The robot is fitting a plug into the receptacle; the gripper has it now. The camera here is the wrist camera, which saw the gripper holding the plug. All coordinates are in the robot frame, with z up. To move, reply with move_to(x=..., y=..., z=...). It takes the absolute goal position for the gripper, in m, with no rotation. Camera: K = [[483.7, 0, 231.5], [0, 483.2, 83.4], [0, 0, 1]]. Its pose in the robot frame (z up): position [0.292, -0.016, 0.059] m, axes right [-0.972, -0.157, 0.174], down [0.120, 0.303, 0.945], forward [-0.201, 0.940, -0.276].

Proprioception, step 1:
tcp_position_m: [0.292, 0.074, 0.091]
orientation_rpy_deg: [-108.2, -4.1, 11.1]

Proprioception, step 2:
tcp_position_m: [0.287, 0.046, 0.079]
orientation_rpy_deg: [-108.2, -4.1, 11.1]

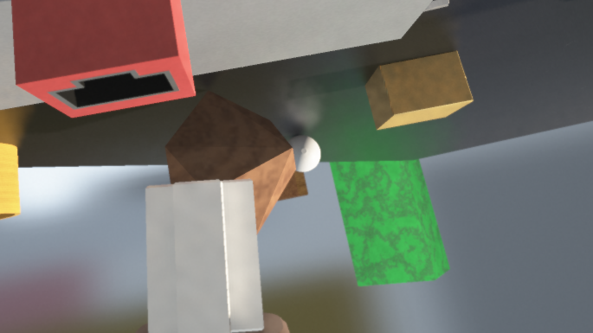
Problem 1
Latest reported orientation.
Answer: [-108.2, -4.1, 11.1]
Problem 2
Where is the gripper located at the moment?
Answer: [0.287, 0.046, 0.079]
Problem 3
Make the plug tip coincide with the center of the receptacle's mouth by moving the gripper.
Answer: move_to(x=0.295, y=0.046, z=0.067)
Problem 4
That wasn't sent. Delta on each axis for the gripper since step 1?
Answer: [-0.005, -0.028, -0.012]
